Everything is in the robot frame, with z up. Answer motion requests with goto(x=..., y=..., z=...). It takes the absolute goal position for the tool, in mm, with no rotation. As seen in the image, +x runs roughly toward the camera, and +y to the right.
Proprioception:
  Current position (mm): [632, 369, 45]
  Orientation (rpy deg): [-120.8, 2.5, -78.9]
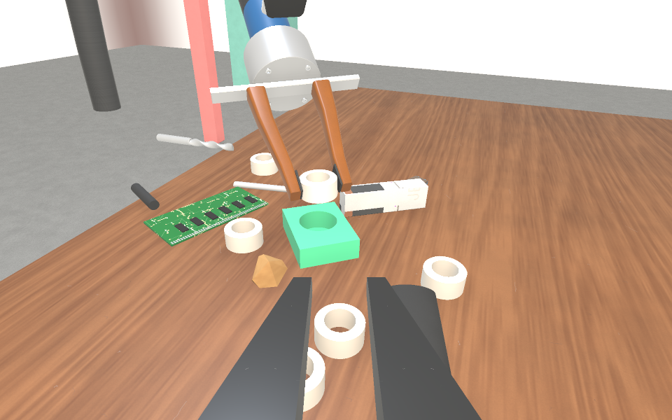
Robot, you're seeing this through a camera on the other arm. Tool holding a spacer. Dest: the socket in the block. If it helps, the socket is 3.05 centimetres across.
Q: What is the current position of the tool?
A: [632, 369, 45]
